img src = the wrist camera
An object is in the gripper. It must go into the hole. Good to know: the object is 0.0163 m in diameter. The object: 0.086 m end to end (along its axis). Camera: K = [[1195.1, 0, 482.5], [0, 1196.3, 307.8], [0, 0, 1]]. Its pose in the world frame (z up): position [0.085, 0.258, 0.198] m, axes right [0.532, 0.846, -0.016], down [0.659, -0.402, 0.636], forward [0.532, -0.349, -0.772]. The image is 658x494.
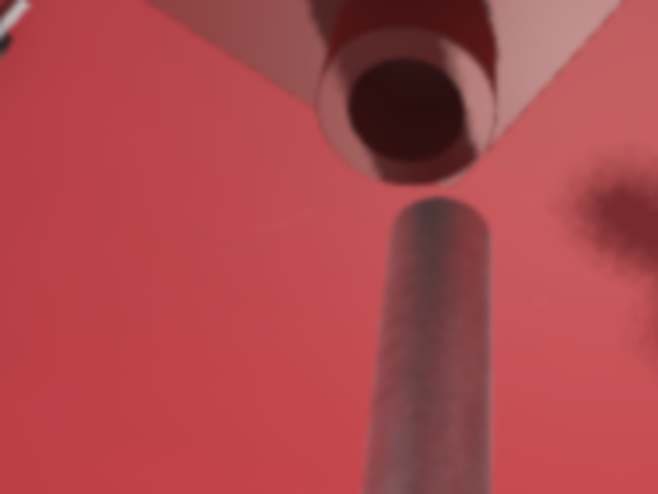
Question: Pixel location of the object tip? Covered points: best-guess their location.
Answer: [440, 238]
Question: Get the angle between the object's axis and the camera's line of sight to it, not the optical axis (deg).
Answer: 36°
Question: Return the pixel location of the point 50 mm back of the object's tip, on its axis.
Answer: [427, 469]
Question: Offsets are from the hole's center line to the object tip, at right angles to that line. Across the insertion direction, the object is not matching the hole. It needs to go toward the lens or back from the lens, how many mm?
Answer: Toward the lens, 18 mm.
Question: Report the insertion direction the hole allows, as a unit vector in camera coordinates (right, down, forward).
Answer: [0.02, -0.64, 0.77]
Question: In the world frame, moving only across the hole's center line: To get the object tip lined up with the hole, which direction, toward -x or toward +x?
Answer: -x
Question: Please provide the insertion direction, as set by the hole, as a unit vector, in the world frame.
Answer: [0.00, 0.00, -1.00]
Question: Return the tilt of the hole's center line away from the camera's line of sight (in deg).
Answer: 30°
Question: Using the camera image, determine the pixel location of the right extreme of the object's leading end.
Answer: [490, 243]
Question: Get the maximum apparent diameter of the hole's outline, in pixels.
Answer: 120 px
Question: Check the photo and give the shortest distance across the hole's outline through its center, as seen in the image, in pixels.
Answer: 104 px
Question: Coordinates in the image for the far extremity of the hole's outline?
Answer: [402, 162]
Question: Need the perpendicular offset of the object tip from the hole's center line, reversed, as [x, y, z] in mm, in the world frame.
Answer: [-18.4, 5.4, 0.0]
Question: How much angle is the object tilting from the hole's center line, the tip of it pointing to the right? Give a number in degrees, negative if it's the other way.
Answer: -1
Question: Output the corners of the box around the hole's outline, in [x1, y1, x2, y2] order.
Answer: [346, 57, 466, 162]
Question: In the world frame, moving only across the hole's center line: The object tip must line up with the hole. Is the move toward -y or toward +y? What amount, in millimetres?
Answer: +y, 5 mm
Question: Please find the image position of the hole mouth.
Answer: [406, 112]
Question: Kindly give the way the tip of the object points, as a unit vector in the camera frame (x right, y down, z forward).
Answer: [0.01, -0.64, 0.77]
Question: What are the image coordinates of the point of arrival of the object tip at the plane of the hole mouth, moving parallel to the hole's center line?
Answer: [442, 209]
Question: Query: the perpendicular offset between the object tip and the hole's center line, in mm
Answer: 19 mm
